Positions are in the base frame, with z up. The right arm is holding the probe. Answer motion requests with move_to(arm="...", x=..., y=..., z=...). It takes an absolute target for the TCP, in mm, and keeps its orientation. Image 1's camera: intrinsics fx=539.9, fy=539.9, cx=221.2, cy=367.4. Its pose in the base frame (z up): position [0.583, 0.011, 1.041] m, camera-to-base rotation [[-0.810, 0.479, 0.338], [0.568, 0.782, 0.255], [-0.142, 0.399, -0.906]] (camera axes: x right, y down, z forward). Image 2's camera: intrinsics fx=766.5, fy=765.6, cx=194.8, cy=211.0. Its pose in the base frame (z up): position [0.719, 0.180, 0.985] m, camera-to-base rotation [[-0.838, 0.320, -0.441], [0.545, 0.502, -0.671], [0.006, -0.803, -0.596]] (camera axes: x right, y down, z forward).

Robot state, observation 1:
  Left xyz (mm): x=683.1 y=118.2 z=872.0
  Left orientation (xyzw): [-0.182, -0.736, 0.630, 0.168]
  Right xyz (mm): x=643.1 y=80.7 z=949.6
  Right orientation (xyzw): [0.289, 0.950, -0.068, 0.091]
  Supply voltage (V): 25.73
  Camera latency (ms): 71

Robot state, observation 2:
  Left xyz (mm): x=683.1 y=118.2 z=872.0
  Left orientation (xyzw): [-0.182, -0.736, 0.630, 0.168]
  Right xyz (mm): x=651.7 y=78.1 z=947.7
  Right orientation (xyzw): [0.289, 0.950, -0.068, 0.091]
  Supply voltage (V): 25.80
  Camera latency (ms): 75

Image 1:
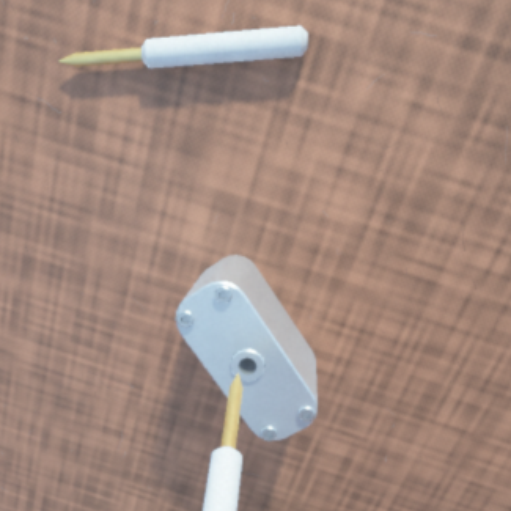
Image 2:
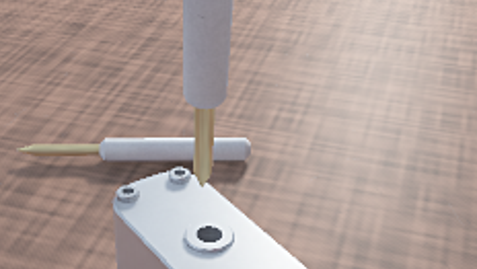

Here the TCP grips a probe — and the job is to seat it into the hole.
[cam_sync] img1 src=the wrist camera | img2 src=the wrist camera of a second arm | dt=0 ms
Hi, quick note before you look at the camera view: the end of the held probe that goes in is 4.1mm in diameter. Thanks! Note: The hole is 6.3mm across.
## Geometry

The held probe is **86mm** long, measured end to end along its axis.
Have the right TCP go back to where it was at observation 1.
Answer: move_to(arm="right", x=643.1, y=80.7, z=949.6)

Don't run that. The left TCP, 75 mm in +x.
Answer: move_to(arm="left", x=758.1, y=118.2, z=872.0)

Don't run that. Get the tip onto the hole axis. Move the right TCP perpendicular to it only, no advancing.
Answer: move_to(arm="right", x=651.6, y=81.2, z=947.7)
